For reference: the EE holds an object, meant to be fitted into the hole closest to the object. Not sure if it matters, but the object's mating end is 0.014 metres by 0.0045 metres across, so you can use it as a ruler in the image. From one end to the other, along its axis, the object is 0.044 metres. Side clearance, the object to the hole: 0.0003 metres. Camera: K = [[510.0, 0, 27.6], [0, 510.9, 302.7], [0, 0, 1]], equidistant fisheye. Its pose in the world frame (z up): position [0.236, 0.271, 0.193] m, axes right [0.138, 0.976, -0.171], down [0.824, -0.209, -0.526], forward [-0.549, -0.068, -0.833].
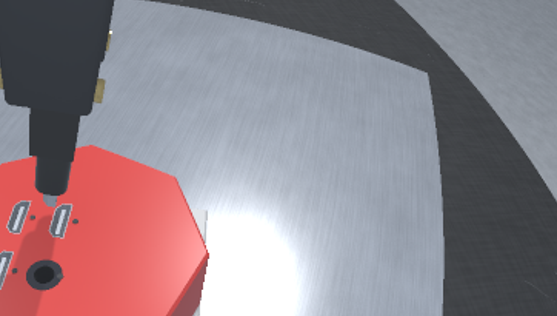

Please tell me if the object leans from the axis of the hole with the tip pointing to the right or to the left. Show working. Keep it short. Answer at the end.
Tip at (51, 189)
10 mm back along its center line: (53, 171)
If it were straight, that would be at (47, 167)
The difference has a component of 5.2 px to the right
At about 3.17 px/mm, that's 5.2 / 3.17 = 1.6 mm
Its top leans asin(1.6 / 10) = 9° that way, so its tip points to the left
Final answer: Left

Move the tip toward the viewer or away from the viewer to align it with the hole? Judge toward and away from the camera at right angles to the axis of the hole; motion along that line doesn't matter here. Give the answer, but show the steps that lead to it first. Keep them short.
Tip at (51, 189), hole at (60, 220)
Gap along the axis ≈ 11.1 mm
Pushed straight in, it lands at (56, 211)
Its miss has a component of 9.3 px away from the viewer
Scale that way ≈ 2.14 px/mm
Offset = 9.3 / 2.14 = 4.3 mm
Final answer: Toward

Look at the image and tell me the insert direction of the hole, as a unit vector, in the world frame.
[0.00, 0.00, -1.00]

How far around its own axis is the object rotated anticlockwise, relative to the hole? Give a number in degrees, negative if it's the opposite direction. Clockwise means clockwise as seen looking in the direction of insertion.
+4

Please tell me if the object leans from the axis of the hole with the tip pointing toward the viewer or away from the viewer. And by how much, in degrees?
Away, 12 degrees

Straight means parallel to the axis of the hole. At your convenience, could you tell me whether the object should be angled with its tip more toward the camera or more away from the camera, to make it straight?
Toward

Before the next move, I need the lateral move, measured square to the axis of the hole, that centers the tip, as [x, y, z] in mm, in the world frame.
[4.4, 0.6, 0.0]

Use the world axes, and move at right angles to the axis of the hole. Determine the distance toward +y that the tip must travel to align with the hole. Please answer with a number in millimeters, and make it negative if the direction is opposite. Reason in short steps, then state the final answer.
Move to the right ≈ 0.8 mm, along [0.04, 1.00, 0.00]
Move away from the viewer ≈ -4.3 mm, along [-1.00, 0.04, 0.00]
y: 0.8 × 1.0 + -4.3 × 0.04 = 0.6 mm
Final answer: +0.6

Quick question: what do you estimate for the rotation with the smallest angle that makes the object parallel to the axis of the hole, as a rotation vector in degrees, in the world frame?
[9, -12, 0]

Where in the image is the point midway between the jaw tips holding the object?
(58, 120)

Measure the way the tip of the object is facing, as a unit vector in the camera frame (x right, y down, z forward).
[-0.02, 0.36, 0.93]

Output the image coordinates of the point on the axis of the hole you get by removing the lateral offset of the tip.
(56, 198)
